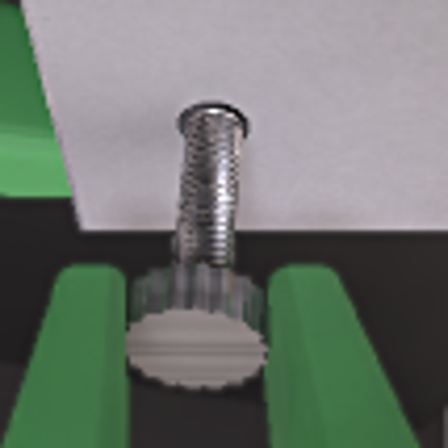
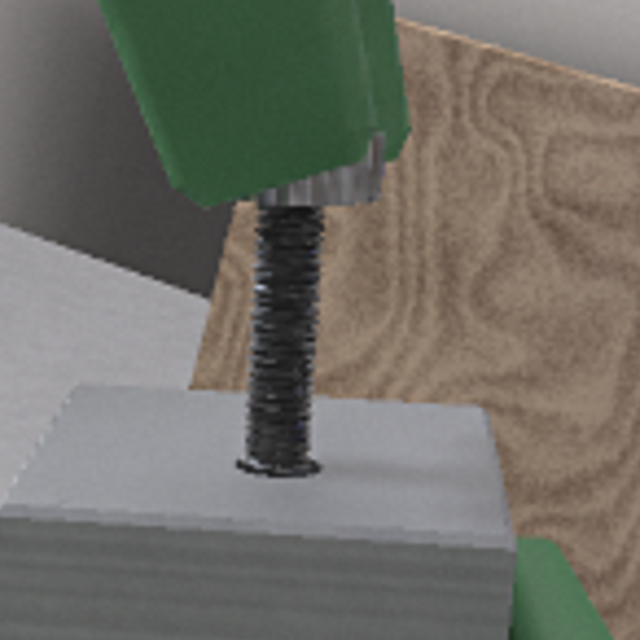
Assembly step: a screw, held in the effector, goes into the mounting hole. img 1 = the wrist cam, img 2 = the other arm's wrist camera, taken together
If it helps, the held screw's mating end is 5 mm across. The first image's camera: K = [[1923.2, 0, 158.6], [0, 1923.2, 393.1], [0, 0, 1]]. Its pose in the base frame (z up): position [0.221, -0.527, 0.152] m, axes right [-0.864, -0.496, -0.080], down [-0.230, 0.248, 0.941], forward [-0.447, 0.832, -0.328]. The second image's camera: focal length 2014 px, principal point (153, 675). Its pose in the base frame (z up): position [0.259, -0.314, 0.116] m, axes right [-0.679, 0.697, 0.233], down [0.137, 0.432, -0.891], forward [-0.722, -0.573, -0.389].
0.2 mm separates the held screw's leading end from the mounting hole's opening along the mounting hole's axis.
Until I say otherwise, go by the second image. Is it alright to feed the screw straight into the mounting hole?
Yes. It's lined up and straight, so push it straight in.
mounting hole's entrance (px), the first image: (213, 125)
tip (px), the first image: (214, 125)
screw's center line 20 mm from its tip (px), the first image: (197, 318)
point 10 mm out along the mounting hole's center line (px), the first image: (205, 218)
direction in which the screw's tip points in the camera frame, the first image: [0.09, -0.86, 0.51]
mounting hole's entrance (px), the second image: (279, 465)
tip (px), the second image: (275, 463)
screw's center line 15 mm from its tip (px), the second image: (288, 250)
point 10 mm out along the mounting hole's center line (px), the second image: (287, 325)
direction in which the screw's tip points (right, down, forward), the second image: [-0.04, 0.93, 0.36]
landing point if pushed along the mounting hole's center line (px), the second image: (275, 465)
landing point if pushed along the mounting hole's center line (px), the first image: (214, 123)
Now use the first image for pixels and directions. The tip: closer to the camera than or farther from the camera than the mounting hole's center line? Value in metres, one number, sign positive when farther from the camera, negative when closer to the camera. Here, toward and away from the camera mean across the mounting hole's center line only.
0.000
